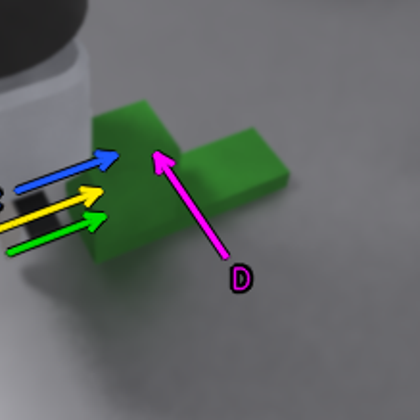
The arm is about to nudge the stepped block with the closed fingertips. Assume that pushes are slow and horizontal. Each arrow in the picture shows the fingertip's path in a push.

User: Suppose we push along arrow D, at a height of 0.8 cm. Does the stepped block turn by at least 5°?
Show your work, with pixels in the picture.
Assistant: The push goes from (225, 256) to (156, 155).
In the picture, it goes mostly up.
The center of mass is at (144, 181). Projected to the push's height, it's at (143, 202).
The push's line passes right of the center of mass.
Pushing up, right of the center of mass, turns it counterclockwise.
Answer: Yes.
